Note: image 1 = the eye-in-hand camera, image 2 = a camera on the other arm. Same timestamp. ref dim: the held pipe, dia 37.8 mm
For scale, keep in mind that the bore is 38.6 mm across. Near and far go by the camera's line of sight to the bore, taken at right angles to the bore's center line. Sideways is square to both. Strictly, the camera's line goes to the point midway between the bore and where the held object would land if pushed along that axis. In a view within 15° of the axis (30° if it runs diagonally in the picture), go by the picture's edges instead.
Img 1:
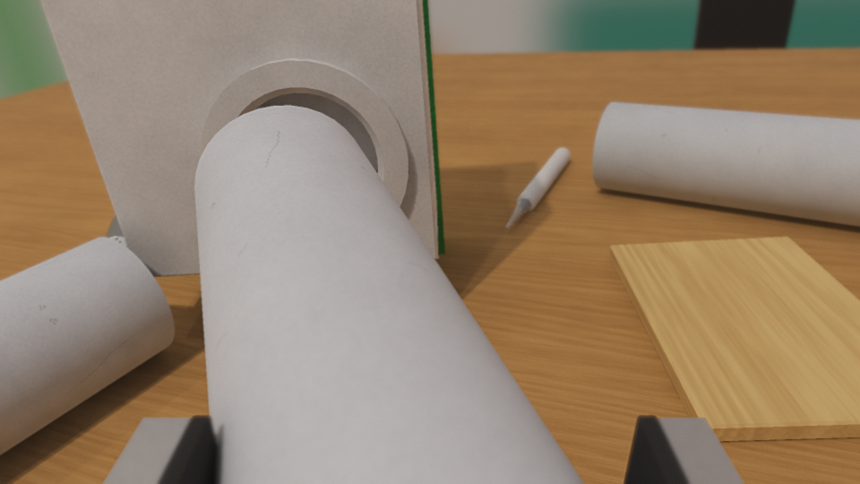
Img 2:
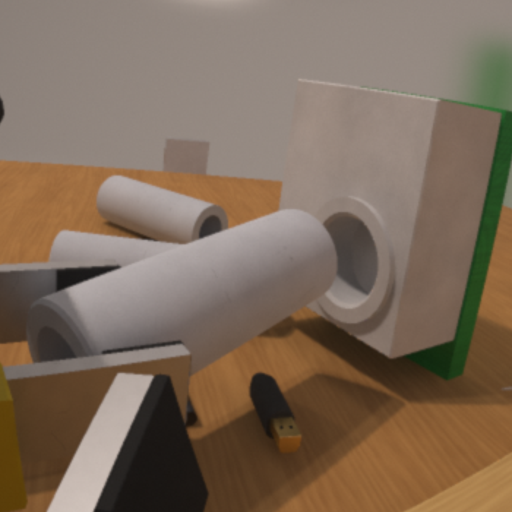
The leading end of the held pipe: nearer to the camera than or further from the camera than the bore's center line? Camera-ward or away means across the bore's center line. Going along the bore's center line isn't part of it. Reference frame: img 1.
Nearer
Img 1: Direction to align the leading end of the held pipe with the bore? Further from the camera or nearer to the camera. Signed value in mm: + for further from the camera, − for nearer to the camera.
4.7
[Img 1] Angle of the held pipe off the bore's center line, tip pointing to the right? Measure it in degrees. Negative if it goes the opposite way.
-19
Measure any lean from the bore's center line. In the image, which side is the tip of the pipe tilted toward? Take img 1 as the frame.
Left
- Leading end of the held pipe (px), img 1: [285, 188]
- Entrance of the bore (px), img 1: [305, 167]
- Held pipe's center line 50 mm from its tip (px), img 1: [333, 325]
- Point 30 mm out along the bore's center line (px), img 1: [280, 213]
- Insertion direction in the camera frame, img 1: [0.00, -0.47, 0.88]
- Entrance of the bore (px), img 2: [343, 260]
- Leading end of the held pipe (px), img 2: [296, 255]
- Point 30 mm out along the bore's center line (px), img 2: [287, 266]
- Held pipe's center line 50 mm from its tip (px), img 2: [211, 296]
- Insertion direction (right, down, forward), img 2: [0.70, -0.04, 0.72]
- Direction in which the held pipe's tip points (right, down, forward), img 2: [0.44, -0.23, 0.87]
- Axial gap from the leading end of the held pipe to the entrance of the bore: 27.3 mm
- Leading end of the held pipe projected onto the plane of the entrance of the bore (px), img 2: [347, 250]
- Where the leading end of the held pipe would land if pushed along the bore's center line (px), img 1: [307, 149]
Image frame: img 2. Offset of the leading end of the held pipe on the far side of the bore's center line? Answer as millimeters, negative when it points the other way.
-3.1
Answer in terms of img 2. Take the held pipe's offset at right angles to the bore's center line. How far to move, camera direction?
3.1 mm away from the camera.
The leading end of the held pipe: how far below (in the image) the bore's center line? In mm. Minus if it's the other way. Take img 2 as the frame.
-3.9
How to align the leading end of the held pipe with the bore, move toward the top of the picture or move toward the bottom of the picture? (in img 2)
Down
